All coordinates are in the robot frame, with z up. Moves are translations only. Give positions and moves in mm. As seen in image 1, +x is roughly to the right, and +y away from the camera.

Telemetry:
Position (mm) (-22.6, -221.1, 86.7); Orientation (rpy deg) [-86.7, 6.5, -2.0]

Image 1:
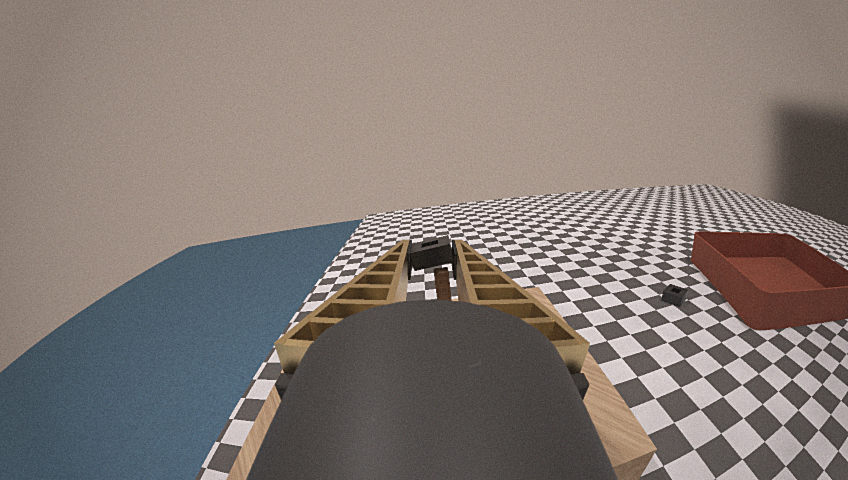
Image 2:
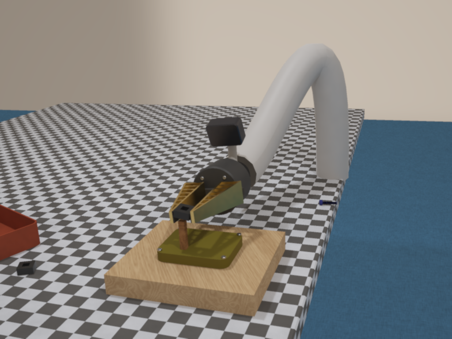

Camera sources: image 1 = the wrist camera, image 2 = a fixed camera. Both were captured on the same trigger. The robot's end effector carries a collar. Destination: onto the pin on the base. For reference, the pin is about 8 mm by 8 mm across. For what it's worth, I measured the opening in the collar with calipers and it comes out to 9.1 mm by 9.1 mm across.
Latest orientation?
[-86.7, 6.5, -2.0]

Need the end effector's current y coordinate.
-221.1 mm
